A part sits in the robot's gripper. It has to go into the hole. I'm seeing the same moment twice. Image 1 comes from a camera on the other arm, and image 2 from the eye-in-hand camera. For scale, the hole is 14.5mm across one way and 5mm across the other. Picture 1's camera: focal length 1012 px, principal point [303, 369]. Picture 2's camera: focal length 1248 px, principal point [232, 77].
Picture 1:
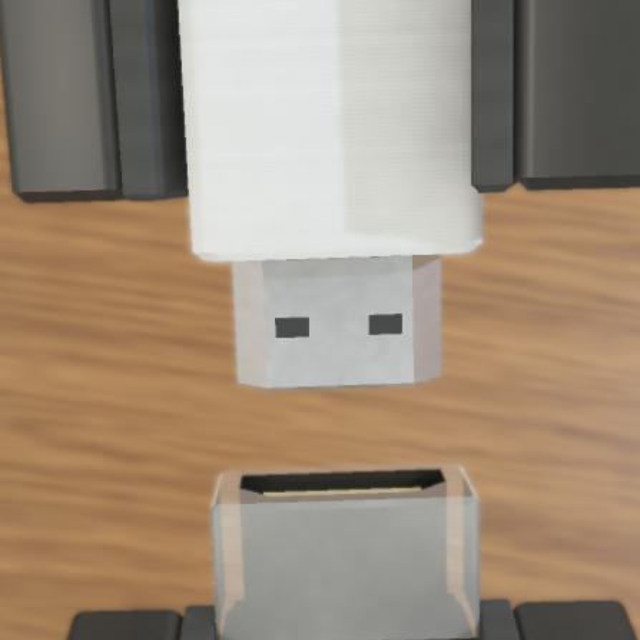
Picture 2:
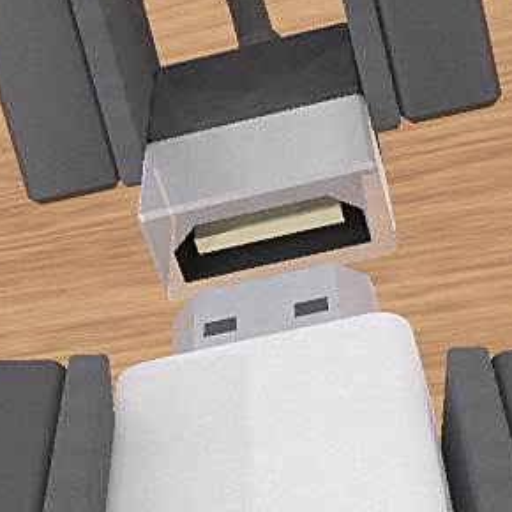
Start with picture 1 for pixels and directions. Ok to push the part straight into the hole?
Yes. It's lined up and straight, so guide it straight in.
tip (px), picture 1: [339, 381]
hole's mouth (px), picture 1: [342, 482]
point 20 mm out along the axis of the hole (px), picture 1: [334, 194]
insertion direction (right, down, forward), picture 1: [0.03, 0.98, 0.20]
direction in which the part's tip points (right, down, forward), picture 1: [0.03, 0.98, 0.20]
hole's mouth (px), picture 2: [269, 236]
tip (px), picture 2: [272, 300]
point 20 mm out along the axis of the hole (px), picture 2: [277, 436]
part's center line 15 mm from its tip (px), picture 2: [279, 466]
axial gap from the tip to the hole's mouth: 7.2 mm
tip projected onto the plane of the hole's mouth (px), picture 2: [269, 237]
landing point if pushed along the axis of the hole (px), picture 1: [342, 482]
